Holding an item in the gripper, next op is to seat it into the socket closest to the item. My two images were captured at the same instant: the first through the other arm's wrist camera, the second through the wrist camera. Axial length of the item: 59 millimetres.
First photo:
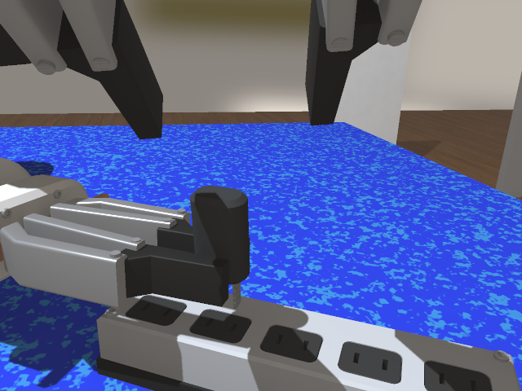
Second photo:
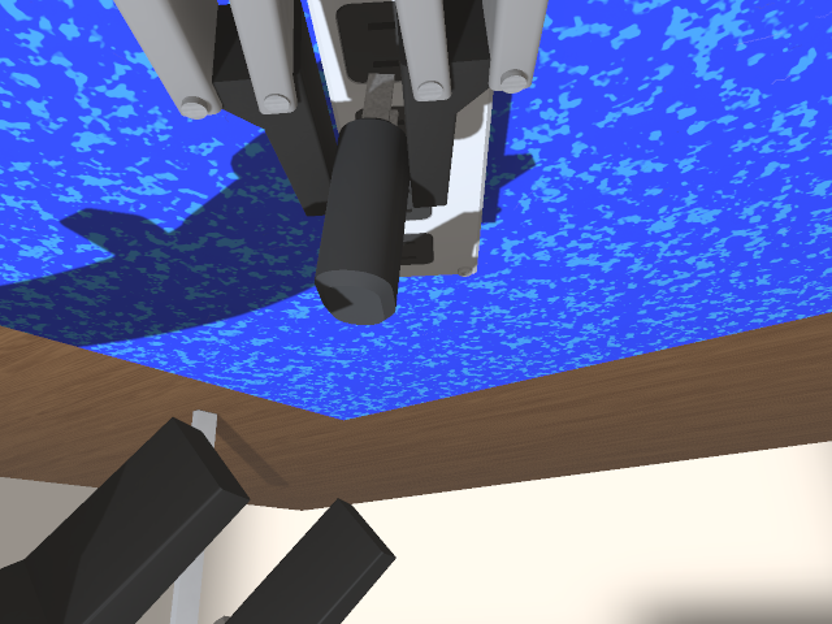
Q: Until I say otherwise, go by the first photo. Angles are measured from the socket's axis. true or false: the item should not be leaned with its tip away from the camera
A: true

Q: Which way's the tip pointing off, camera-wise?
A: Away from the camera.

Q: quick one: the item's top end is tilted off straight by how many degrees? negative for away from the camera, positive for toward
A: +6°

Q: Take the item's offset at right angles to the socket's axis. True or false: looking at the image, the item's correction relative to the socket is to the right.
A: False

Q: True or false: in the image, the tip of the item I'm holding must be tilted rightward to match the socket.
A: False

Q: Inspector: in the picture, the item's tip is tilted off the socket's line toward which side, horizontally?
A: Right

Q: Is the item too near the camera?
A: Yes

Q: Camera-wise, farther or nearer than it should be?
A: Nearer
